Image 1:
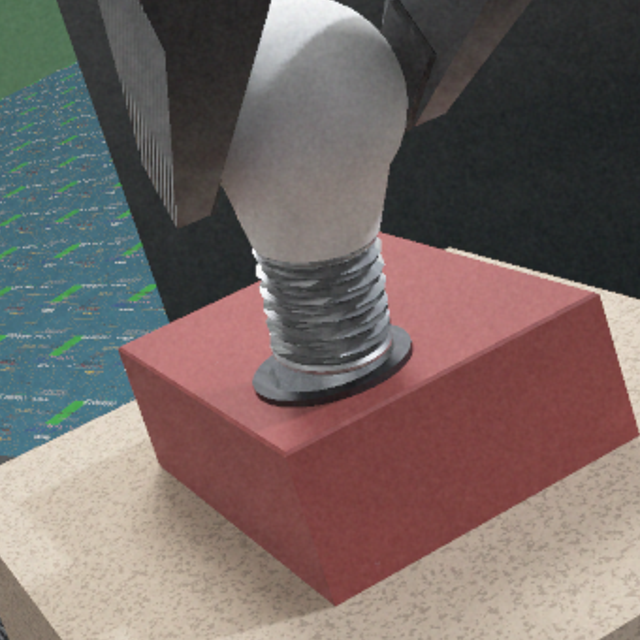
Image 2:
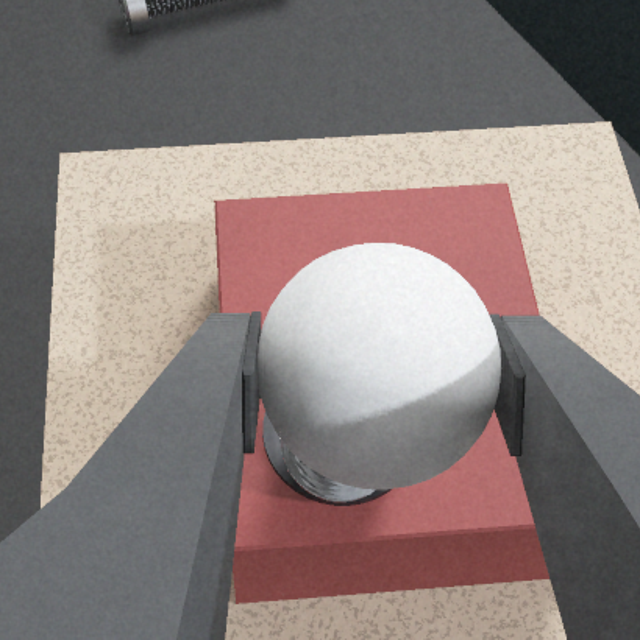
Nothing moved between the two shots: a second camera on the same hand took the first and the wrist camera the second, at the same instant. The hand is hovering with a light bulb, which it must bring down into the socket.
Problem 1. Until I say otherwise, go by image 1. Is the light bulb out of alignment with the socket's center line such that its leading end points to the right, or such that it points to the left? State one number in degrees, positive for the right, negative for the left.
-8

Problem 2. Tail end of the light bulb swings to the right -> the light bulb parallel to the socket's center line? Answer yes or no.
No

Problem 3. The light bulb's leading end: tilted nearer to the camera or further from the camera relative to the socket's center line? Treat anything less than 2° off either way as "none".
Further

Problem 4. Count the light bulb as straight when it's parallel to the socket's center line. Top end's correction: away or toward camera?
away

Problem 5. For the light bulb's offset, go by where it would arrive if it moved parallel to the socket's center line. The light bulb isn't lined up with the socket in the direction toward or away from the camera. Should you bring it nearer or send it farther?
Farther

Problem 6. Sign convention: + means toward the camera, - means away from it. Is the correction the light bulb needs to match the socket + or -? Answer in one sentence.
The correction is -.

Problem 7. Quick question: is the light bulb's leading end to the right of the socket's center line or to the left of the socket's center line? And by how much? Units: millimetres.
1 mm right

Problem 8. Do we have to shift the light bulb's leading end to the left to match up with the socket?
Yes
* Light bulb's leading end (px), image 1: (331, 345)
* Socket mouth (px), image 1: (330, 359)
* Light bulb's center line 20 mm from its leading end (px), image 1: (311, 211)
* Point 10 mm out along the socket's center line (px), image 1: (309, 294)
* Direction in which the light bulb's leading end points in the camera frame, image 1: [0.18, 0.93, 0.33]
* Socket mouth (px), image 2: (340, 428)
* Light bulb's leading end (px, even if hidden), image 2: (338, 444)
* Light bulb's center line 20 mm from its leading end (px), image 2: (358, 402)
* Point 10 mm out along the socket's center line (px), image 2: (343, 395)
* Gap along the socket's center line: 4 mm
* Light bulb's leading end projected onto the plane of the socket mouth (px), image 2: (337, 456)
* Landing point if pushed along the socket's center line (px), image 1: (340, 370)

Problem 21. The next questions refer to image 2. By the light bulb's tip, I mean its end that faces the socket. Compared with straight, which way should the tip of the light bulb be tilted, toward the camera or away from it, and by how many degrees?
Toward the camera, 10°

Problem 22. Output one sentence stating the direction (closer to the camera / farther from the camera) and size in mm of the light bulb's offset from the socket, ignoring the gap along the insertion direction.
The light bulb is 4 mm closer to the camera.

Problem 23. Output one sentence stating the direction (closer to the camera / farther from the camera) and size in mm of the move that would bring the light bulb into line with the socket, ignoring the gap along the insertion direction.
Move it 4 mm farther from the camera.
